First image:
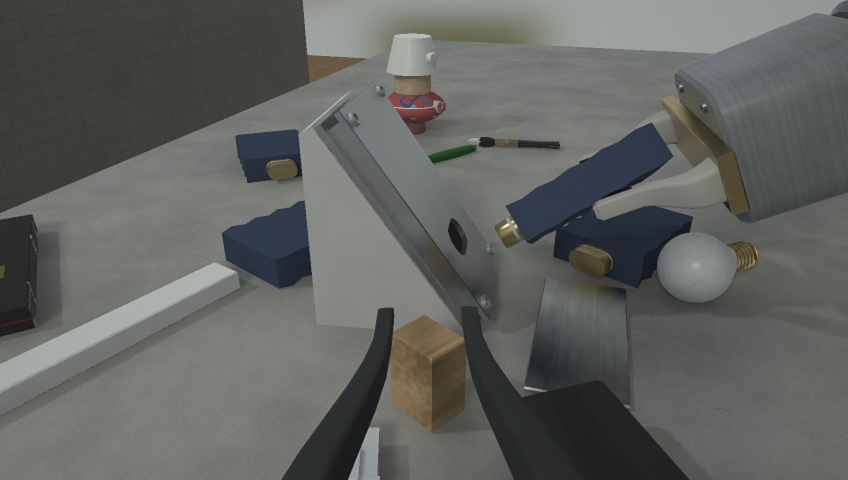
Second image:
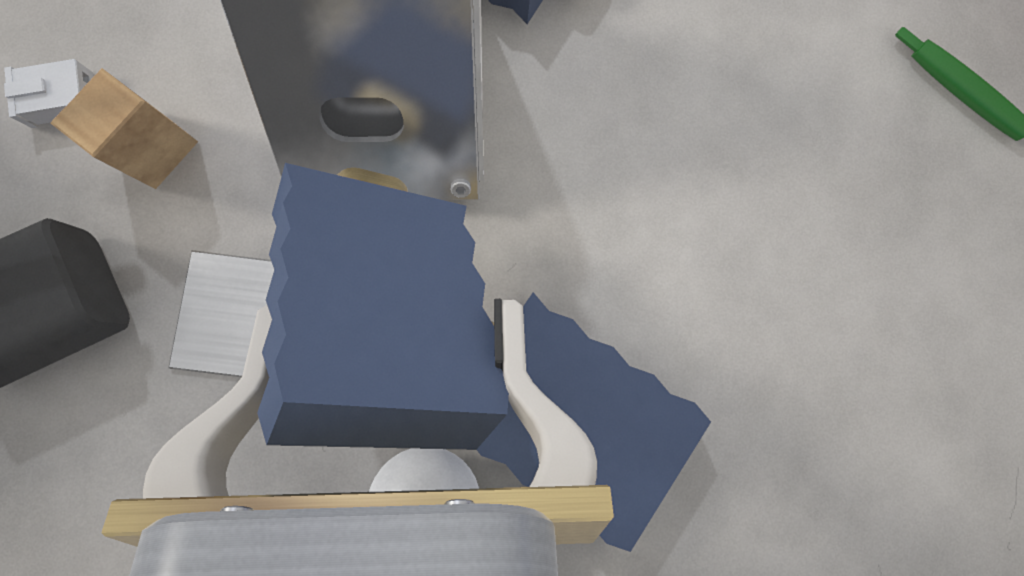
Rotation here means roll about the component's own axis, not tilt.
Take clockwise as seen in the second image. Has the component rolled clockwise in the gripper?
Yes
